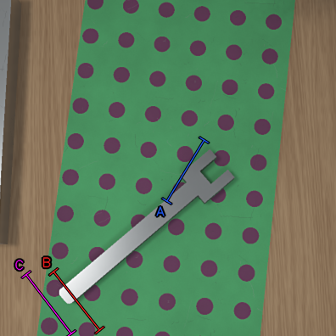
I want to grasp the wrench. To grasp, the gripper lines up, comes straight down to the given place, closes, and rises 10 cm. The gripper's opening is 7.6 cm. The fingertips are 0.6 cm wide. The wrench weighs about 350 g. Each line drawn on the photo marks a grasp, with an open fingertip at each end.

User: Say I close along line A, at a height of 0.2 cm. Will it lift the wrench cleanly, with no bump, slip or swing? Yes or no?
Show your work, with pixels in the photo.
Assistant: Open fingertips: (166, 201) and (204, 140)
Way in: a finger hits the wrench at (168, 201).
Answer: No
